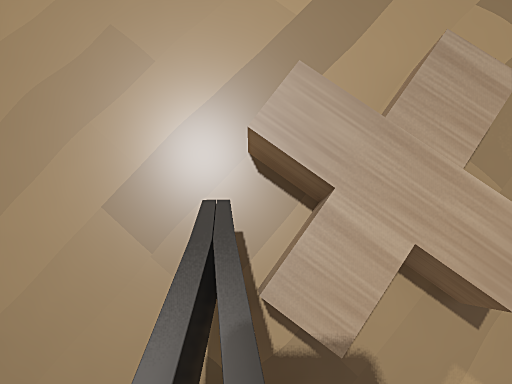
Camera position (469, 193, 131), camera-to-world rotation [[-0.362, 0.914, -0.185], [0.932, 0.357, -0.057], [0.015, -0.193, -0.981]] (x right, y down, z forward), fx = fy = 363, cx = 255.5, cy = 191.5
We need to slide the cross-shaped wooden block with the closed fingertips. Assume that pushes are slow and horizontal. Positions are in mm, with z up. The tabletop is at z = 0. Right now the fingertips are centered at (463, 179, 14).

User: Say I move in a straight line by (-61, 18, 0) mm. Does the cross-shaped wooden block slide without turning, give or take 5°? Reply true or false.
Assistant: false

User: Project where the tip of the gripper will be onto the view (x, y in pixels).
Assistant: (333, 83)

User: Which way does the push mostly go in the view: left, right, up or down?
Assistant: up

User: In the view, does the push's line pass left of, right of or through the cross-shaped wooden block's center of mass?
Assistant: Left of it
